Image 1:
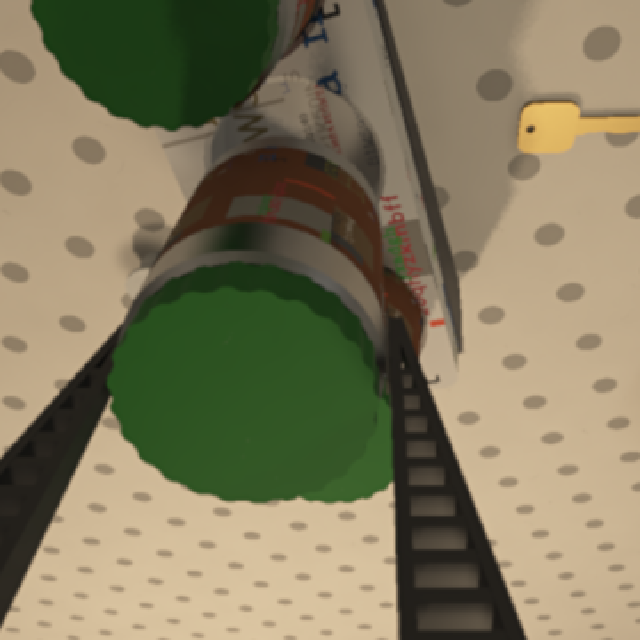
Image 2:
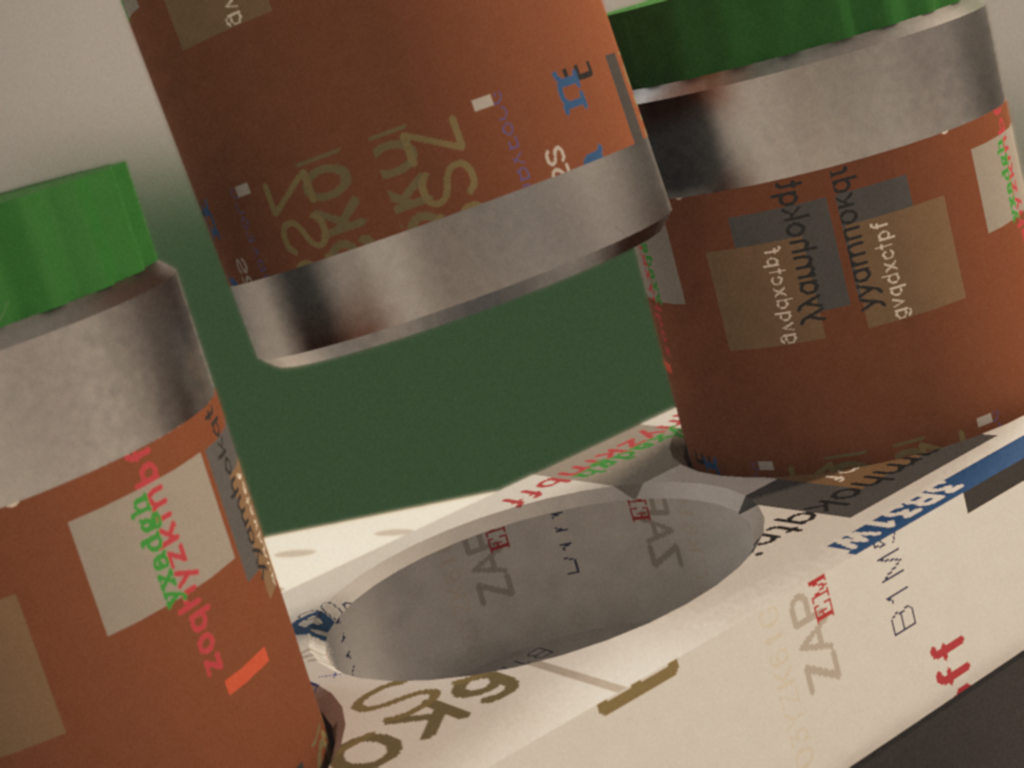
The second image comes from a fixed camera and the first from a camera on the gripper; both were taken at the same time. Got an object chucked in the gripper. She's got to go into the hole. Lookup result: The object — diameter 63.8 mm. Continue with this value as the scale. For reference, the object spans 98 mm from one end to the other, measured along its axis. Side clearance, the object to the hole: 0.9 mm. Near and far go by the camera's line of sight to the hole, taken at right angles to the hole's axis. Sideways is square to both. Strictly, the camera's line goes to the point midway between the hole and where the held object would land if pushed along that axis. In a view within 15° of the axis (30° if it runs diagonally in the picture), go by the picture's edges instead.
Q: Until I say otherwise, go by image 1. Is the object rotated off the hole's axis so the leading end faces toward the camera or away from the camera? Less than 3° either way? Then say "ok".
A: Away
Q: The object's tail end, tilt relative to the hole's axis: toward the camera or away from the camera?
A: Toward
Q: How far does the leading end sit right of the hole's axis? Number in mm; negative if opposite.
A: 5.6
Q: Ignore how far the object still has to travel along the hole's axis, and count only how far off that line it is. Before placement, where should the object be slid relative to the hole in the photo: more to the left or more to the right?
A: It should be slid more to the left.
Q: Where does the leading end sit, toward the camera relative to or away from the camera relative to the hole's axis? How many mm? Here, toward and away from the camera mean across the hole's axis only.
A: Away, 1.1 mm
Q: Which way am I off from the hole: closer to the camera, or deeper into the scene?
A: Deeper into the scene.
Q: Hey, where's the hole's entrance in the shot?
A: (294, 170)
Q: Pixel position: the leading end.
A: (287, 227)
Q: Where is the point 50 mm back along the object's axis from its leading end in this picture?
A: (269, 300)
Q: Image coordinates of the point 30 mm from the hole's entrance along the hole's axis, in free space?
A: (279, 203)
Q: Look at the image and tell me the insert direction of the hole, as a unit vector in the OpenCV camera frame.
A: [0.08, -0.57, 0.82]
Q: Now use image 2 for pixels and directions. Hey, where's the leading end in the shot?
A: (468, 293)
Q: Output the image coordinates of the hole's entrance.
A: (533, 570)
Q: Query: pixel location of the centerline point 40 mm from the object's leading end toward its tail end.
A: (373, 30)
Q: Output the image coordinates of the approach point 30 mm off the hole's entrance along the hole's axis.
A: (479, 381)
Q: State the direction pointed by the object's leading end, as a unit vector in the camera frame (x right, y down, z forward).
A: [0.33, 0.93, 0.15]
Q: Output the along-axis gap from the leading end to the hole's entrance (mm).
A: 41.8 mm
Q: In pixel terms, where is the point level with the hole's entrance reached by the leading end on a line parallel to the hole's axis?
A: (543, 556)
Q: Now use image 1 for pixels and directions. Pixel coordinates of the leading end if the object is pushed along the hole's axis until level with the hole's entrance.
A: (306, 178)
